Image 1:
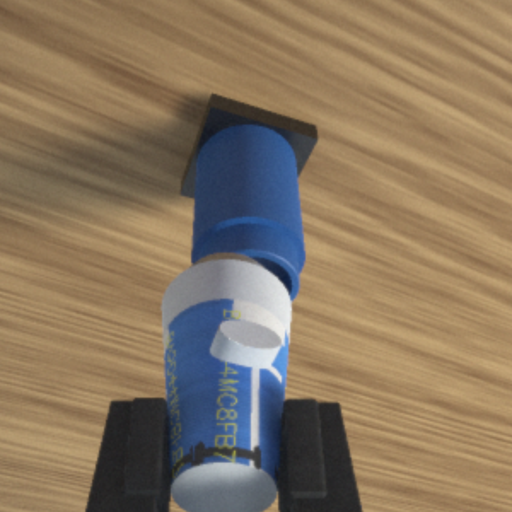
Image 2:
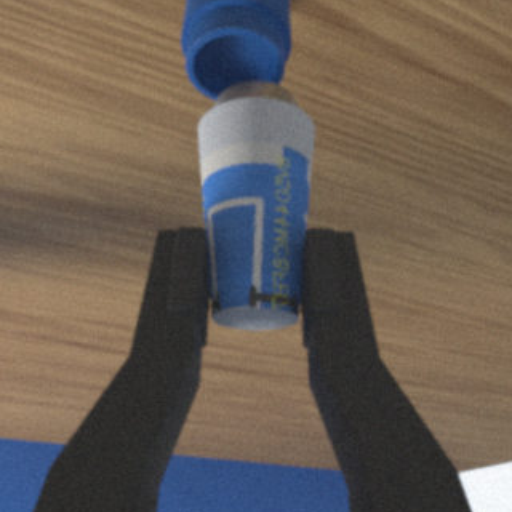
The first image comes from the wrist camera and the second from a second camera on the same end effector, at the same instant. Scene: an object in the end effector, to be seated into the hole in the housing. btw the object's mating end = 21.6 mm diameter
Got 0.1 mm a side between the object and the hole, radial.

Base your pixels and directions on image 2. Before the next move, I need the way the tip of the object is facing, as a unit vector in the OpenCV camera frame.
[0.00, -0.87, 0.49]
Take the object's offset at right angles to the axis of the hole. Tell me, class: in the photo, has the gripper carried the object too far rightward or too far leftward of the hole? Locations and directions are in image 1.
It has carried it too far leftward.
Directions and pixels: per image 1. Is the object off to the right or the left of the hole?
It's off to the left.
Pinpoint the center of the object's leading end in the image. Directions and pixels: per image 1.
[226, 287]
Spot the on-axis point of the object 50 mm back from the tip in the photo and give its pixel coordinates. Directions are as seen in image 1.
[224, 467]
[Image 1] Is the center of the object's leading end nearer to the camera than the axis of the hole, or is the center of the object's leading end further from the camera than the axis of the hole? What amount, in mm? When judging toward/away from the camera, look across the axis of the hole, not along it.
nearer, 7 mm
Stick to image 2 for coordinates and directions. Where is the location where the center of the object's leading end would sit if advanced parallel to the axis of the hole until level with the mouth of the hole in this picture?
[256, 89]
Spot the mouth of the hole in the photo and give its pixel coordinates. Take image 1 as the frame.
[248, 287]
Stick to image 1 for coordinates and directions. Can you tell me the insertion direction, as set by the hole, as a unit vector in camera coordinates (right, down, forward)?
[0.01, -0.79, 0.61]
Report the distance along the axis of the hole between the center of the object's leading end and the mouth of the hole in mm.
6 mm
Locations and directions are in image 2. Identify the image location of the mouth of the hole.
[235, 69]
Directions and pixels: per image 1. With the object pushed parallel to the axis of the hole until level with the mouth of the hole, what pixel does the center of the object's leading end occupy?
[226, 268]
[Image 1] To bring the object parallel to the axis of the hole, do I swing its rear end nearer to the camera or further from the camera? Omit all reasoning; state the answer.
further
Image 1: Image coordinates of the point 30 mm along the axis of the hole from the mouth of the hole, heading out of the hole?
[250, 388]
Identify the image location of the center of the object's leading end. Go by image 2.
[256, 106]
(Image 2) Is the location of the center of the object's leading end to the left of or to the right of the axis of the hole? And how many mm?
right, 6 mm
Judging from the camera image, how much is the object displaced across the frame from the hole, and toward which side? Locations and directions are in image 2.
6 mm toward the right
